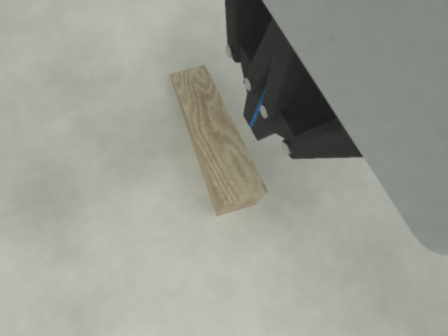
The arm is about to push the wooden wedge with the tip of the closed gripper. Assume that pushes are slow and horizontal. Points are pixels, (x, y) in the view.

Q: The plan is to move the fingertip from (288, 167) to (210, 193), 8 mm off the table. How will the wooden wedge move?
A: It slides, and turns clockwise by about 40° (seen from above).
